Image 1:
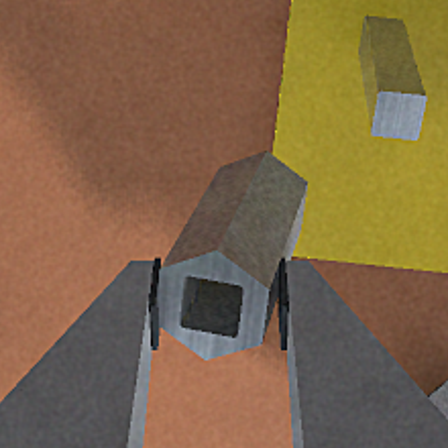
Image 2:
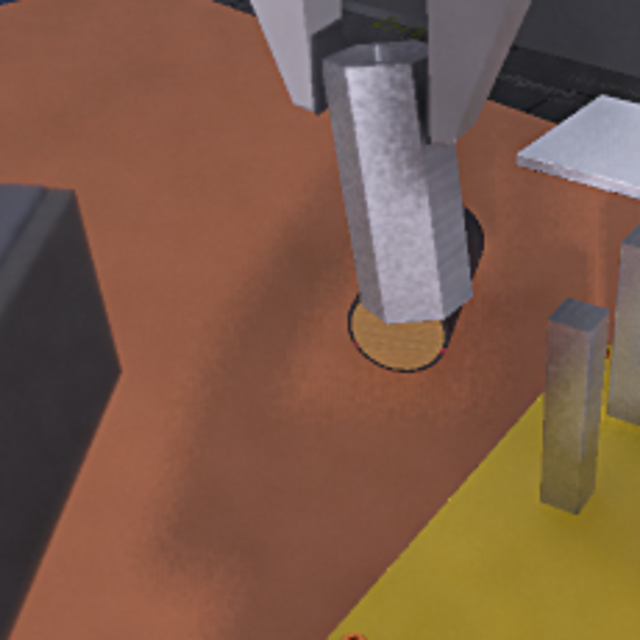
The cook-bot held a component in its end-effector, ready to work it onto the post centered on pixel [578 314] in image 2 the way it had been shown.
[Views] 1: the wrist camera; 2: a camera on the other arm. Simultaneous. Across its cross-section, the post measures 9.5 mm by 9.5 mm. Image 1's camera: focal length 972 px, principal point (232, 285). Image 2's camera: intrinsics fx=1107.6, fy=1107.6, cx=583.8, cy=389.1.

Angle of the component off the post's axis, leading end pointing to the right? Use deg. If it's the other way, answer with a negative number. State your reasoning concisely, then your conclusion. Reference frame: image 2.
Leading end at (417, 302)
30 mm back along its center line: (395, 146)
If it were straight, that would be at (412, 154)
The difference has a component of 18.4 px to the left
At about 5.8 px/mm, that's 18.4 / 5.8 = 3.2 mm
Its tail end leans asin(3.2 / 30) = 6° that way, so its leading end points to the right
=> 6
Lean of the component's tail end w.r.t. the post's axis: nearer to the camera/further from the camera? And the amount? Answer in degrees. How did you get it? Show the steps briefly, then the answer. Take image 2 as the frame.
Leading end at (417, 302)
30 mm back along its center line: (395, 146)
If it were straight, that would be at (412, 154)
The difference has a component of 9.5 px further from the camera
At about 2.45 px/mm, that's 9.5 / 2.45 = 3.9 mm
Its tail end leans asin(3.9 / 30) = 7° that way, so its leading end points nearer to the camera
=> further, 7°
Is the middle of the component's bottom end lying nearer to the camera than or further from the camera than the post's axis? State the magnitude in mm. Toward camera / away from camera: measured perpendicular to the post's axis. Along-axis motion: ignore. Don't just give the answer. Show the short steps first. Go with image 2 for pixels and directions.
Image 2: leading end at (417, 302), post at (578, 314)
Image 1: leading end at (261, 197), post at (398, 116)
Let g be the gap along the axis, d the offset away from image 2's camera, and s the offset to the right in image 2
s ≈ -31.0 mm
In image 2 it looks 0.4 mm out along the axis: 0.85 g + 0.53 d + 0.04 s = 0.4
In image 1 it looks 9.2 mm out along the axis: 0.4 g - 0.91 d - 0.1 s = 9.2
Solving: g = 4.8 mm, d = -4.6 mm
=> nearer, 4.6 mm
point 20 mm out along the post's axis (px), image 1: (408, 159)
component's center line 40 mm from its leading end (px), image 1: (218, 290)
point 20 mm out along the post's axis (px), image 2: (584, 223)
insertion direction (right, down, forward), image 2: [-0.06, 0.81, 0.59]
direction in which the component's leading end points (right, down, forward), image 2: [0.06, 0.87, 0.49]
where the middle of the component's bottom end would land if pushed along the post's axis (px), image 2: (418, 324)
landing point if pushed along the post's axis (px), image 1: (261, 186)
